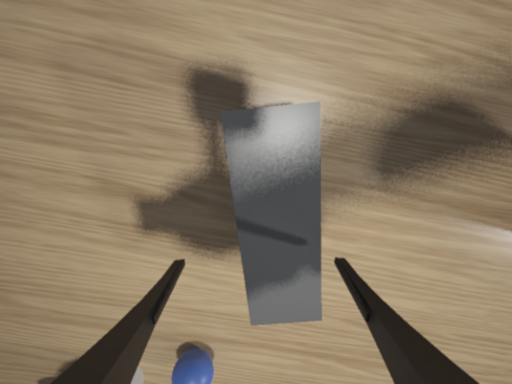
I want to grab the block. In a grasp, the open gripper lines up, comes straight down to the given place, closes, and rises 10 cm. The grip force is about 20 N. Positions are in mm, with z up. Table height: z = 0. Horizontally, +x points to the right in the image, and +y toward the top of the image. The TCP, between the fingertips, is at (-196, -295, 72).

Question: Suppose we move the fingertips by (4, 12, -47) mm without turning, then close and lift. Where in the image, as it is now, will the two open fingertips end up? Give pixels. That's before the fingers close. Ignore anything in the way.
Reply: (207, 213) and (322, 212)

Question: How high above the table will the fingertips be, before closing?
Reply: 26 mm

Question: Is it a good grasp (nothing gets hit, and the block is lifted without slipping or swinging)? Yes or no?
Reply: Yes

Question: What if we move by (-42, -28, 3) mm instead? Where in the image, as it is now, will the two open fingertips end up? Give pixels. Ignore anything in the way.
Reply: (124, 300) and (265, 299)

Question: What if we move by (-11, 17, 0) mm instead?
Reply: (164, 237) and (318, 235)

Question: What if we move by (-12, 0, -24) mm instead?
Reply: (178, 241) and (306, 239)

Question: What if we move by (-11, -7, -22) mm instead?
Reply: (180, 250) and (307, 249)
